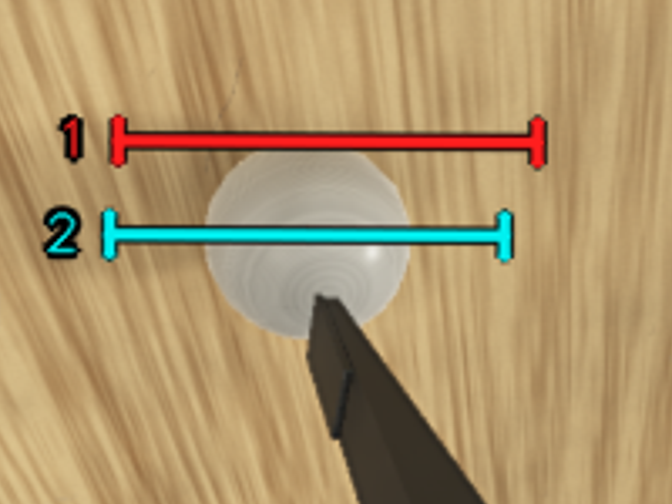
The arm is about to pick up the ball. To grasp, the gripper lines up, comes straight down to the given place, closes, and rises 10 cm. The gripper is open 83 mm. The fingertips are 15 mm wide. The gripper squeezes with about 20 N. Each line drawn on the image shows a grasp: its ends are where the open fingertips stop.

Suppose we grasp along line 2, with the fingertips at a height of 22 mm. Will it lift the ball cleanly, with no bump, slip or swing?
Yes.
